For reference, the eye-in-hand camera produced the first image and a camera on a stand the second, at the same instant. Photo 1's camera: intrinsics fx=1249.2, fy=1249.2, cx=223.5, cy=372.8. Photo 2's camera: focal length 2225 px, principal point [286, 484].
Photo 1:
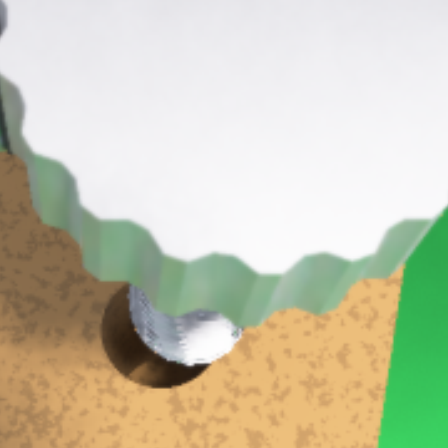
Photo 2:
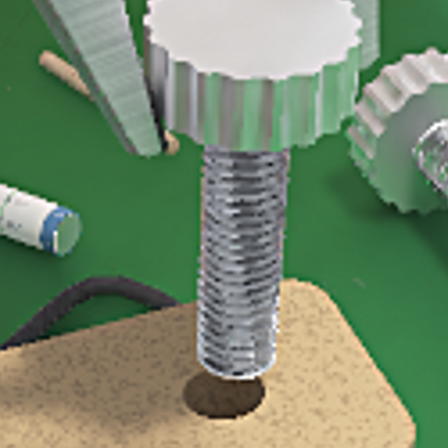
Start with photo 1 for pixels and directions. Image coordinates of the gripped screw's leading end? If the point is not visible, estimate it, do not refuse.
[189, 306]
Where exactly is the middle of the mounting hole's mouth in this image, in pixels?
[161, 329]
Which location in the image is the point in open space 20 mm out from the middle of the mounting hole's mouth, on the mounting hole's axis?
[159, 290]
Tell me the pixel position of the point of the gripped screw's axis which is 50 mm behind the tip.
[216, 193]
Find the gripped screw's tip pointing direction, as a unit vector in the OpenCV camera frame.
[-0.09, 0.23, 0.97]
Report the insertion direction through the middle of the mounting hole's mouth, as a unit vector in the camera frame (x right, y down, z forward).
[-0.03, 0.27, 0.96]
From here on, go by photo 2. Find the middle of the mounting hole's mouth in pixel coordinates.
[224, 392]
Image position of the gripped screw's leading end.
[236, 356]
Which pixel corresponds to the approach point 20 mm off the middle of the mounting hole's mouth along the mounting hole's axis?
[220, 328]
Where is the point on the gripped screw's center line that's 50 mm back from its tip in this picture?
[244, 186]
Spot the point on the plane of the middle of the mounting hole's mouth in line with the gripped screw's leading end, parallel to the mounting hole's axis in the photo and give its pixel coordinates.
[237, 383]
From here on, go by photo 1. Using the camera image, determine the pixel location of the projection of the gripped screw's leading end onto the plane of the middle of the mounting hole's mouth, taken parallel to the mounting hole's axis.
[189, 322]
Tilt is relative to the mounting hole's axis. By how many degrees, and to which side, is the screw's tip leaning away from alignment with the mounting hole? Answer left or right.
4 degrees, left
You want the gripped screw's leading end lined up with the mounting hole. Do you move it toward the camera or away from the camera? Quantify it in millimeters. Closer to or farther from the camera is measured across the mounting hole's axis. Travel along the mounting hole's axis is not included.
toward, 1.2 mm
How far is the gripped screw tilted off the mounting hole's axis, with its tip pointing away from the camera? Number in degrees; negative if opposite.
+2
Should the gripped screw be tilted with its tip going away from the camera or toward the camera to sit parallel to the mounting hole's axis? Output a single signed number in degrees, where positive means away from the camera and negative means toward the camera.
-2
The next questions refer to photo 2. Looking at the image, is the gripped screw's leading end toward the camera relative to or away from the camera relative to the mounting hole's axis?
away
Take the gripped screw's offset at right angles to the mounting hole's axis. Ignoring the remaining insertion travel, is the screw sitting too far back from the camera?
Yes.
